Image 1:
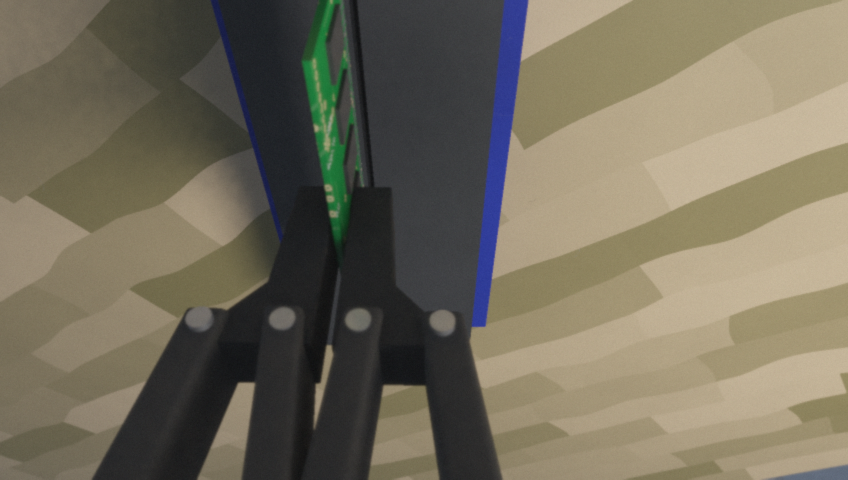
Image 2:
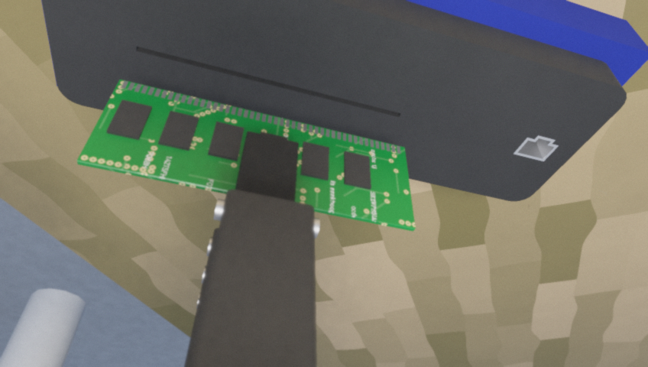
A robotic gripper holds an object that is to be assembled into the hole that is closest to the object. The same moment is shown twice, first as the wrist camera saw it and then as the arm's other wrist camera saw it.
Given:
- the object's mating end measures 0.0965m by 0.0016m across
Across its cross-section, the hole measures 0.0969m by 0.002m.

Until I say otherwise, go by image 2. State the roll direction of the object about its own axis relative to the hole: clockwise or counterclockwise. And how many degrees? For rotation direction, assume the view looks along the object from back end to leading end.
0°
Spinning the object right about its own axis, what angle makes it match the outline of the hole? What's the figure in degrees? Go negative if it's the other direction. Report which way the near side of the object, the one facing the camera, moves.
0
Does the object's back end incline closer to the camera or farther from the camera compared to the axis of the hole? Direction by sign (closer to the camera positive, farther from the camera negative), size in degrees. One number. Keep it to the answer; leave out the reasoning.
0
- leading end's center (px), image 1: x=356, y=151
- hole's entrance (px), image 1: x=363, y=108
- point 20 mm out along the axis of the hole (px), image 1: x=356, y=156
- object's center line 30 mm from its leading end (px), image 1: x=343, y=239
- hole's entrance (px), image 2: x=276, y=84
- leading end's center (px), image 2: x=270, y=116
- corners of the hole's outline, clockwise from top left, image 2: x=143, y=47, x=395, y=112, x=393, y=116, x=143, y=52
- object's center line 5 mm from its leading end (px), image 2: x=269, y=126
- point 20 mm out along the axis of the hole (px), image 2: x=270, y=120
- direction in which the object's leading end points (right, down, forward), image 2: [0.02, -0.75, 0.66]
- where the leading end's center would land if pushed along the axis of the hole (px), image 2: x=275, y=84
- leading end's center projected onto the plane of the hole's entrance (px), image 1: x=363, y=108
